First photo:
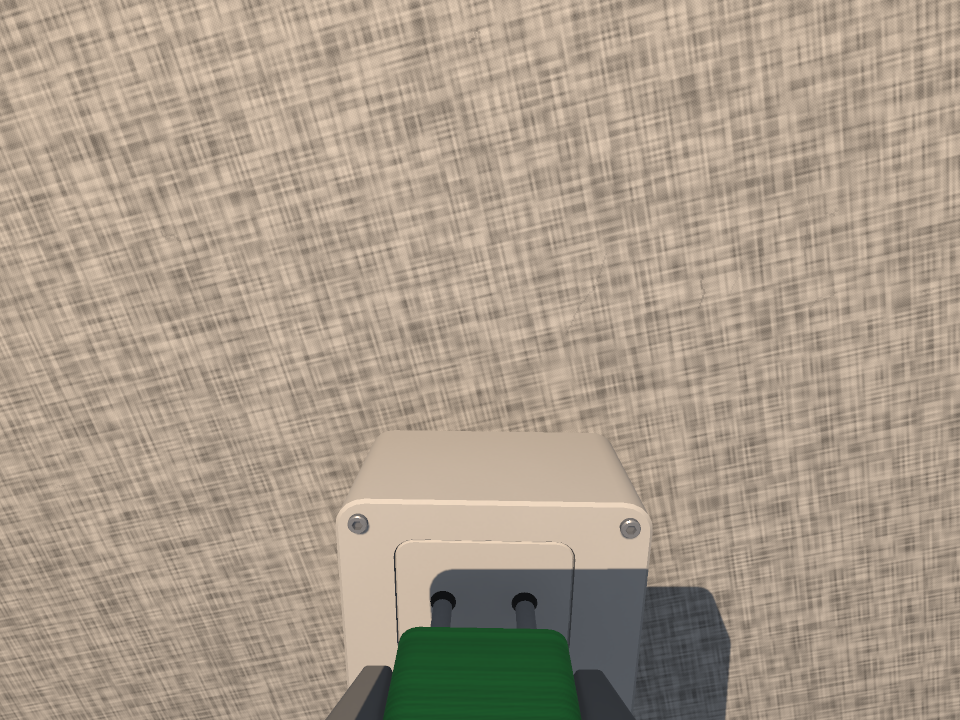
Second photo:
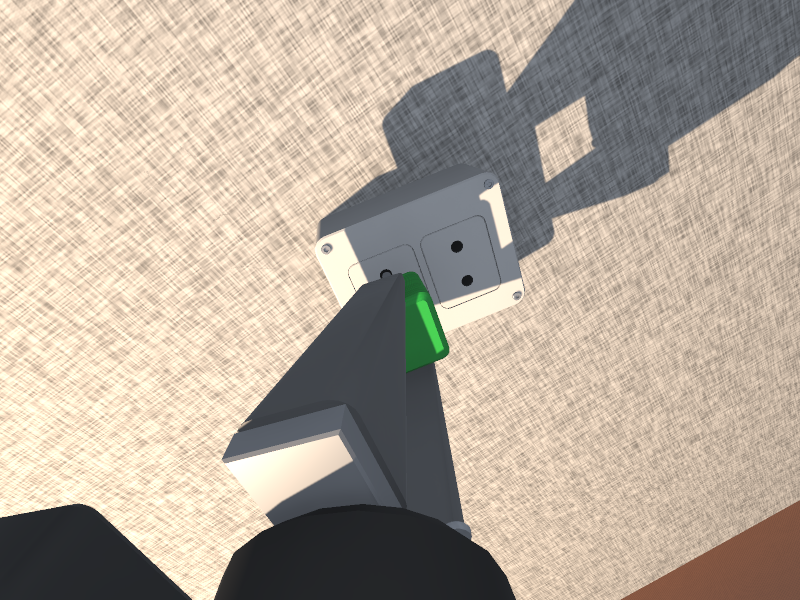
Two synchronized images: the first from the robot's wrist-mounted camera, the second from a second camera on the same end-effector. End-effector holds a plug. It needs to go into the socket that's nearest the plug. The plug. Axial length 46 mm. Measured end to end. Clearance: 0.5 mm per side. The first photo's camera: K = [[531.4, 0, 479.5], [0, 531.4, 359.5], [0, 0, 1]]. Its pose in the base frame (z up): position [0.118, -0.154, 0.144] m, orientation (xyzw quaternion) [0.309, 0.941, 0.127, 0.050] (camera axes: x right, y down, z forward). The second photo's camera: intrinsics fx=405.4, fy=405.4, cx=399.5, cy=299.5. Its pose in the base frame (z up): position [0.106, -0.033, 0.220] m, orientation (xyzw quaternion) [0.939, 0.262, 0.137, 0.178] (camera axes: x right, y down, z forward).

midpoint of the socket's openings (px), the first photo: [483, 602]
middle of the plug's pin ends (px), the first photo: [483, 606]
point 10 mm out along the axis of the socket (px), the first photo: [483, 635]
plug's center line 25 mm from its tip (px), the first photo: [482, 702]
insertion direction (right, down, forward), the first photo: [0.02, -0.27, 0.96]
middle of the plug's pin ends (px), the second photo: [393, 292]
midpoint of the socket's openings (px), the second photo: [392, 291]
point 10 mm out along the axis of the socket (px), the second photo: [396, 300]
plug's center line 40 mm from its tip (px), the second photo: [408, 331]
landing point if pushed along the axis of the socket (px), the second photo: [393, 291]
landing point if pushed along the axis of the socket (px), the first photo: [483, 602]
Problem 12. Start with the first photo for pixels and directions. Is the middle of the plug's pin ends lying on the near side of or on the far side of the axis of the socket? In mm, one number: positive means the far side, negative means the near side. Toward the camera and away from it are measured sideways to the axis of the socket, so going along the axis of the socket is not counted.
0.1
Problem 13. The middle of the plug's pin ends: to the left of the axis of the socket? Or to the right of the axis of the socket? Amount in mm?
0.0 mm
